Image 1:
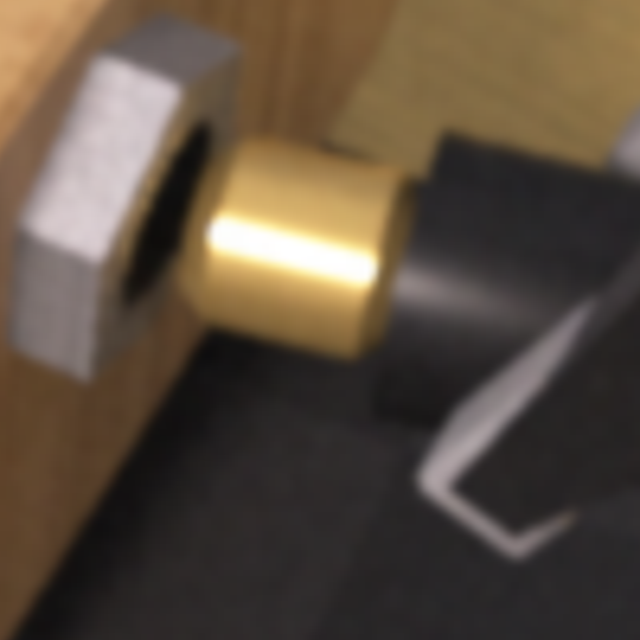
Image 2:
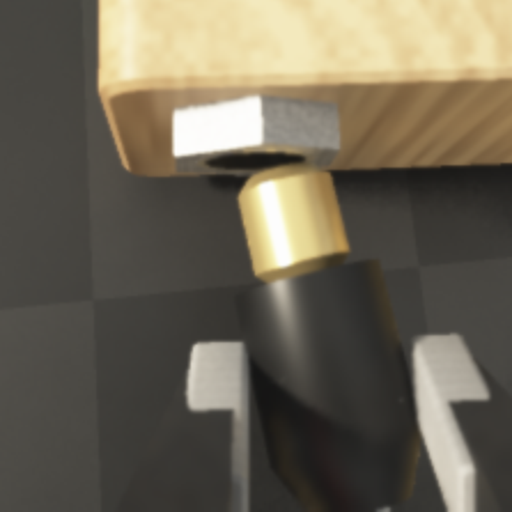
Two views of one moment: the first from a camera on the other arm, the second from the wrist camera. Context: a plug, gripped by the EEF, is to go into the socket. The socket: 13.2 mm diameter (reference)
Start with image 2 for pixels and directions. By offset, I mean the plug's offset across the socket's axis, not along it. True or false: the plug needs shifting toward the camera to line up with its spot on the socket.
True
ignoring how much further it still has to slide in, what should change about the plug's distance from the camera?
make it closer
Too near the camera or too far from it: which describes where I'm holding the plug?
Too far from it.
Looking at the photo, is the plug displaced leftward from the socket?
No
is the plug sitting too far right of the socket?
yes
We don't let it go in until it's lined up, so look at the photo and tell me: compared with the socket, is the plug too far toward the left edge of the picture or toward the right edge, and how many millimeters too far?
Toward the right edge, 3 mm
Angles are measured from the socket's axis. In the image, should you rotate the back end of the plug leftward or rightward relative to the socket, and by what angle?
Leftward, 10.9°
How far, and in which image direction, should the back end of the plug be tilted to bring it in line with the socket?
10.9° to the left
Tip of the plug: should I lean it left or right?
Right.
